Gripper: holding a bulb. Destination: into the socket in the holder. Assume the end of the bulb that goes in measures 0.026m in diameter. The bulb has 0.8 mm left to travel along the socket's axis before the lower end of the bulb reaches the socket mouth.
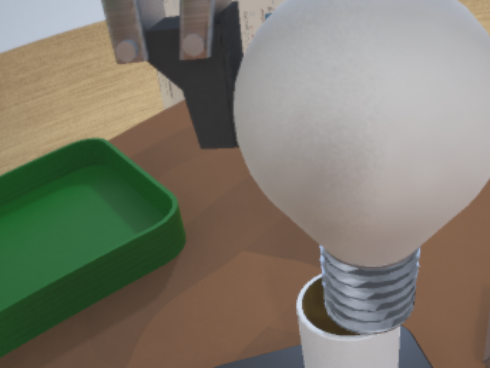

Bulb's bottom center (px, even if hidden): [369, 302]
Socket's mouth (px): [348, 300]
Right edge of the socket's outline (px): [396, 299]
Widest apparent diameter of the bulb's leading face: 83 px
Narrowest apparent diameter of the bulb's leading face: 61 px
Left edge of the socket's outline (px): [301, 301]
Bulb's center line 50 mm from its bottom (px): [371, 146]
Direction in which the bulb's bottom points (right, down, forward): [-0.01, 0.77, 0.64]
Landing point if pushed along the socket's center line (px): [369, 304]
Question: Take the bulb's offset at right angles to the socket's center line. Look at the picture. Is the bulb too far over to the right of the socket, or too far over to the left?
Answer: right
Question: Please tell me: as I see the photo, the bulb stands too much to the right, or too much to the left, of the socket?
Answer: Too much to the right
